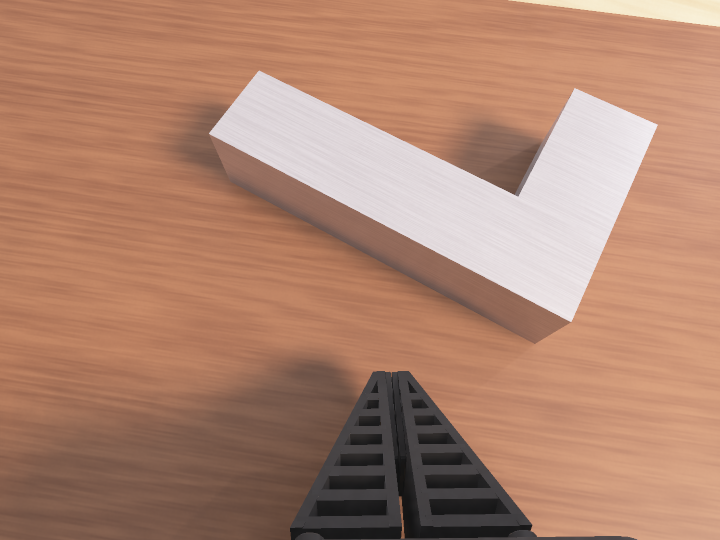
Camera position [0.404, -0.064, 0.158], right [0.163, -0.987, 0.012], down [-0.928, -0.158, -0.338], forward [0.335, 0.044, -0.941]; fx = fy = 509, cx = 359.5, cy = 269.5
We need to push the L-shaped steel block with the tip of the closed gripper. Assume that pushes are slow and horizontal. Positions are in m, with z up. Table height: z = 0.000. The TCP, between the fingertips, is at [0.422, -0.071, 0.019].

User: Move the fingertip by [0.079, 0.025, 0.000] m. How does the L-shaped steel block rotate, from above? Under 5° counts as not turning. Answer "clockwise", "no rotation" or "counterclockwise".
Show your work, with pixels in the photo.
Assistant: The push goes from [390, 390] to [349, 130].
In the photo, it goes mostly up.
The center of mass is at [445, 200]. Projected to the push's height, it's at [448, 194].
The push's line passes left of the center of mass.
Pushing up, left of the center of mass, turns it clockwise.
Answer: clockwise

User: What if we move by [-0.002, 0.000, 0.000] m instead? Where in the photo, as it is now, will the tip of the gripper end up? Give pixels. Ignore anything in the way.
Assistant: [389, 396]
